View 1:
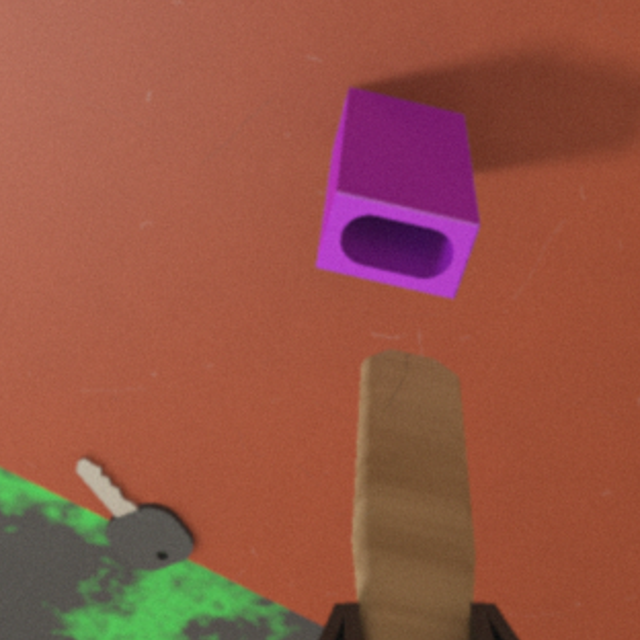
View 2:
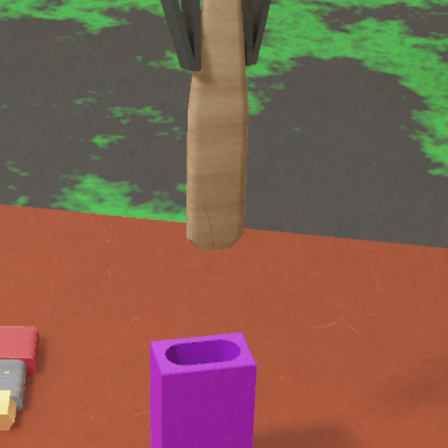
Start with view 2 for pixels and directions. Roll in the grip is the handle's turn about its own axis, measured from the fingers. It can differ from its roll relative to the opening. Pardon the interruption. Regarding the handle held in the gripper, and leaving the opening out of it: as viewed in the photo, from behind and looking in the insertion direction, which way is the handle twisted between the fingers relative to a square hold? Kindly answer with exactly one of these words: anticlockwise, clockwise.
clockwise
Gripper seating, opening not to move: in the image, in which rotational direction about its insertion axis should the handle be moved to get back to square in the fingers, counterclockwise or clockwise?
Counterclockwise
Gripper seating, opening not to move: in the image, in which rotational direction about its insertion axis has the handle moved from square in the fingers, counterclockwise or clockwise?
Clockwise
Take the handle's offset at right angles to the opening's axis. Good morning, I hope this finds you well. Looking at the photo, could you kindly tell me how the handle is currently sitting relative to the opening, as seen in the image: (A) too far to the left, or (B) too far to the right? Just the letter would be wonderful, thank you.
B
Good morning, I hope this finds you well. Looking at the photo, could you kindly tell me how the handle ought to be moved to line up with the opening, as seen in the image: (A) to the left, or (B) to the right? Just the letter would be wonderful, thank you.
A
